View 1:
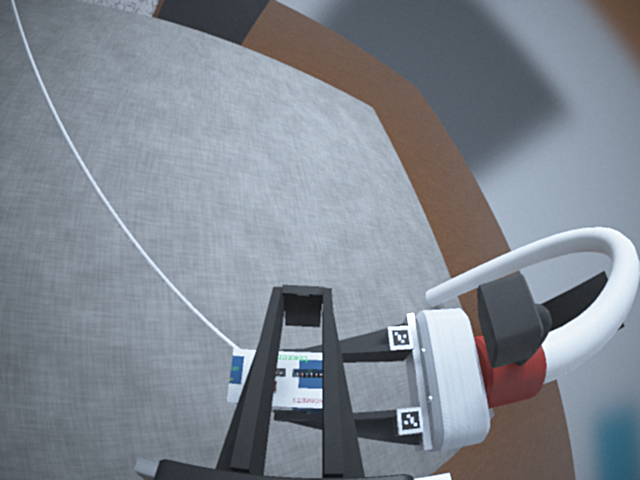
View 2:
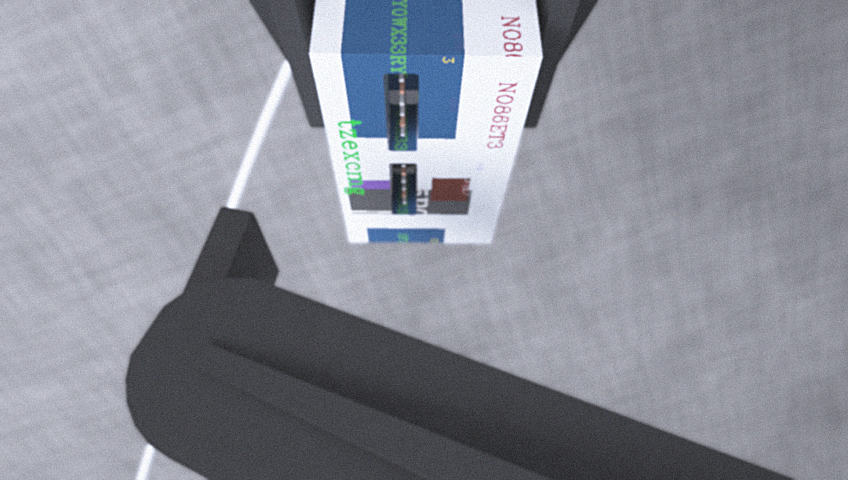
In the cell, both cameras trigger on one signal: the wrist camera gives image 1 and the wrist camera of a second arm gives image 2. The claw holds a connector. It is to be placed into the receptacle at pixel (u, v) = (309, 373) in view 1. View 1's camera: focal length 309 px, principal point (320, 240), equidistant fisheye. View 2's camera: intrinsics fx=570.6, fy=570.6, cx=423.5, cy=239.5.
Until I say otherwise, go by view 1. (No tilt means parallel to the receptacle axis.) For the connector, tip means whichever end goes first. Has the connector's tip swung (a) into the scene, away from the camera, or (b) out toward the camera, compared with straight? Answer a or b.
b

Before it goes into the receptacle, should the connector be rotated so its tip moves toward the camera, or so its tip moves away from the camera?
It should be rotated so its tip moves away from the camera.

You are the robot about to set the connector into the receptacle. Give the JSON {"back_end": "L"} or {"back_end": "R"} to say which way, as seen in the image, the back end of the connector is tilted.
{"back_end": "R"}

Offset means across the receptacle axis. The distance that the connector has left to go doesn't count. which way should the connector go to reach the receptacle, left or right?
right

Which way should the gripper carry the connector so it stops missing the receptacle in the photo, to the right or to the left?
It should carry it to the right.

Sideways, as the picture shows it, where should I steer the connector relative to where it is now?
Further right

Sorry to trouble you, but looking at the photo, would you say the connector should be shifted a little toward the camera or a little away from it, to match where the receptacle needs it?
toward
